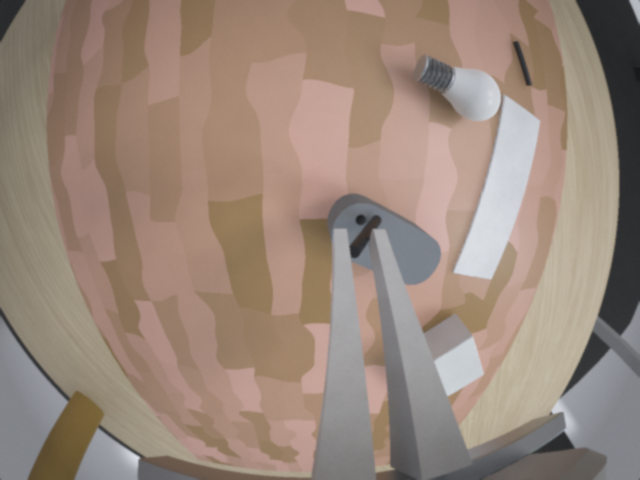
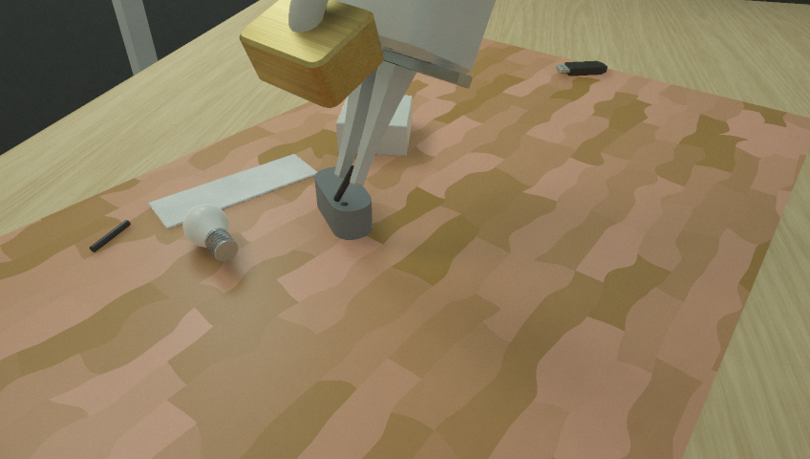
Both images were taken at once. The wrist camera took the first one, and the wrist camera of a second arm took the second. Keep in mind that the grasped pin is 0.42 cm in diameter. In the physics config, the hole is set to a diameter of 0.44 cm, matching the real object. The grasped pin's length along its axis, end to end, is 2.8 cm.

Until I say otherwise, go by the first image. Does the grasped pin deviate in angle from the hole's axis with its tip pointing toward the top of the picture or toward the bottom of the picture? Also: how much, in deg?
5° up
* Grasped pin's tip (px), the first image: (376, 220)
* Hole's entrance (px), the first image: (360, 220)
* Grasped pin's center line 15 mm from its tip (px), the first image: (366, 234)
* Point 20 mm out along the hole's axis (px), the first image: (373, 237)
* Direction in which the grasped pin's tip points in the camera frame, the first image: [0.43, -0.40, 0.81]
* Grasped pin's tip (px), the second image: (336, 199)
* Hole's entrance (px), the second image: (344, 204)
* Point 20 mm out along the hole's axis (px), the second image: (342, 174)
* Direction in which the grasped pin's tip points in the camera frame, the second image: [-0.43, 0.56, 0.71]
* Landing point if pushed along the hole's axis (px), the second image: (336, 200)
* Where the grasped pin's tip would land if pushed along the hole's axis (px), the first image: (375, 219)
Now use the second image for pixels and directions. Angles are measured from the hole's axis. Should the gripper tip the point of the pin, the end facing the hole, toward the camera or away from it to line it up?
Toward the camera
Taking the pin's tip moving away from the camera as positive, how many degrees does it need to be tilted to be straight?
-18°
